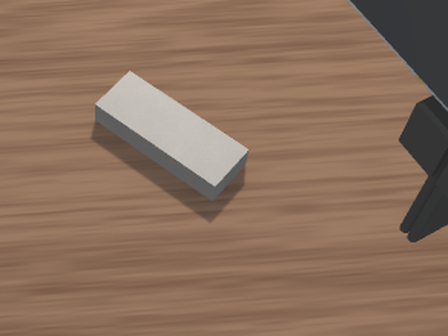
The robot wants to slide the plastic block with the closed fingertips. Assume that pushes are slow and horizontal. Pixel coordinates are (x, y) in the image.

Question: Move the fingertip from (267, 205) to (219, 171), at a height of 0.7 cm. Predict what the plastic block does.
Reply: It slides along with almost no turn.
